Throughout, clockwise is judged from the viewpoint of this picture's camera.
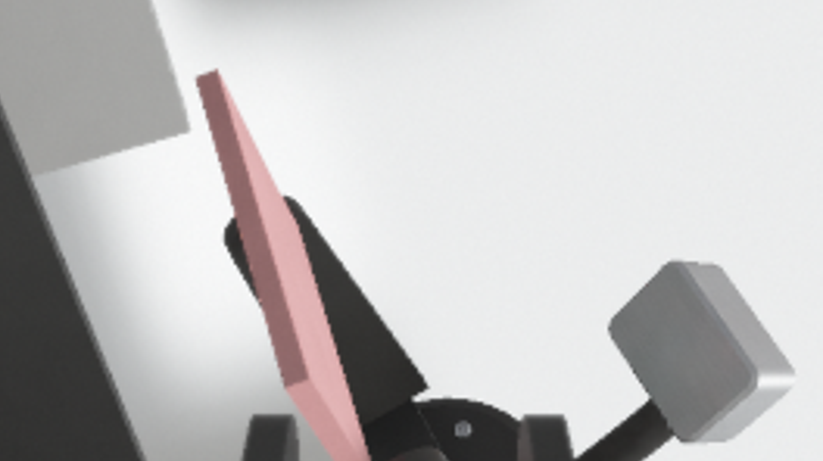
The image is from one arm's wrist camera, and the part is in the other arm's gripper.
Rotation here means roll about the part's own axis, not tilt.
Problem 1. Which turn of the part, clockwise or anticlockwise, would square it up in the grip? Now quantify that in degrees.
anticlockwise, 10°
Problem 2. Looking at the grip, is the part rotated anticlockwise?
no
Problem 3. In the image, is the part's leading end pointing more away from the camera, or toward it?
toward
